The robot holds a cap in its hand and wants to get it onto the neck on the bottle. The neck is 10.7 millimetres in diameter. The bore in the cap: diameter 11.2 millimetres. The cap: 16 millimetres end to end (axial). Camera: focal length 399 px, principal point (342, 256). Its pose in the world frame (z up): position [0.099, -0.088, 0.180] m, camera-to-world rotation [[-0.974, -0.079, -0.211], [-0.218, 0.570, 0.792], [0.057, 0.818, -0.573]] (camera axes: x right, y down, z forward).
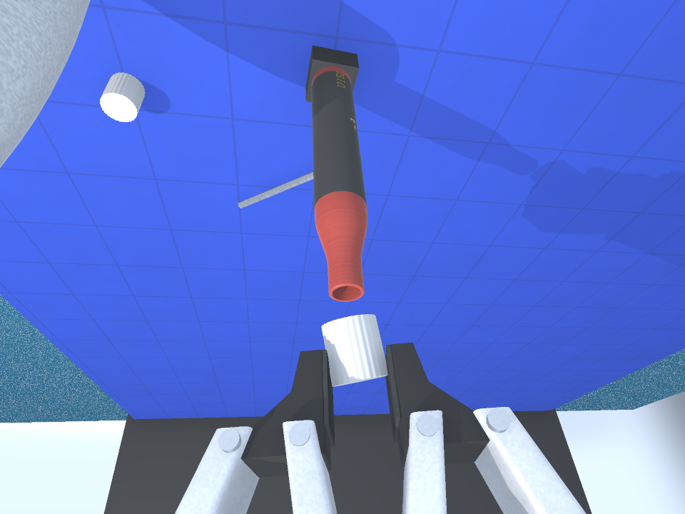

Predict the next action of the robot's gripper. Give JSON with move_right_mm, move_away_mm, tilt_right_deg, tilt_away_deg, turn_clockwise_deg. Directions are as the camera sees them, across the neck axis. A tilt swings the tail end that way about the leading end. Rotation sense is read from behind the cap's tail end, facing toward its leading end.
{"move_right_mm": 0.0, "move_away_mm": 3.7, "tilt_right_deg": -7, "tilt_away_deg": -16, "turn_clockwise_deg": 0}
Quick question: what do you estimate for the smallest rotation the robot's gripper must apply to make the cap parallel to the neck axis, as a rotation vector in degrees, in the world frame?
[13, 11, 0]
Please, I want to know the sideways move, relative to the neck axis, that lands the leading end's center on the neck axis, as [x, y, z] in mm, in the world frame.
[-1.0, 3.6, 0.0]
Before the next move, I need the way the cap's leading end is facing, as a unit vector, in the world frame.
[0.19, -0.23, -0.95]
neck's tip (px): (346, 293)
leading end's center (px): (348, 321)
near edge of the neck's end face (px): (346, 284)
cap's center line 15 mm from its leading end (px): (359, 377)
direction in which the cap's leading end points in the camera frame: [-0.19, -0.93, 0.32]
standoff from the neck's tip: 11.0 mm
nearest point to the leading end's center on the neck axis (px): (349, 327)
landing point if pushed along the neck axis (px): (346, 287)
